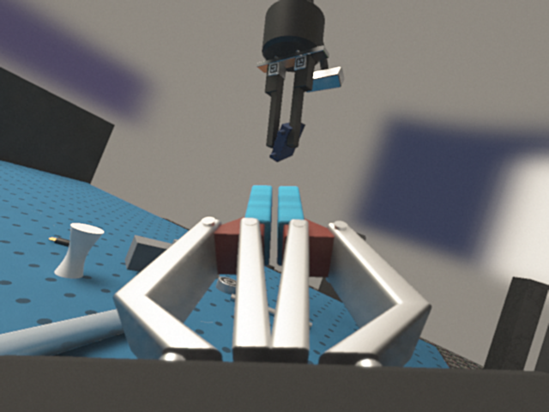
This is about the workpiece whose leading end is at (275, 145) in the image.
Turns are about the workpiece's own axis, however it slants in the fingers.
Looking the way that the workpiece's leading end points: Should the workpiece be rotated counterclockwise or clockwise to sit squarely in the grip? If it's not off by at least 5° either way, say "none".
Clockwise

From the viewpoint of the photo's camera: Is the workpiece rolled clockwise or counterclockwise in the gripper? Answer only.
Clockwise

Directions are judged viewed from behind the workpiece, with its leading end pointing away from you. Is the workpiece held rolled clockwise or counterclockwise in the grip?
Counterclockwise

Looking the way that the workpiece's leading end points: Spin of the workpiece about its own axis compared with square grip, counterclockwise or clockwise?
Counterclockwise
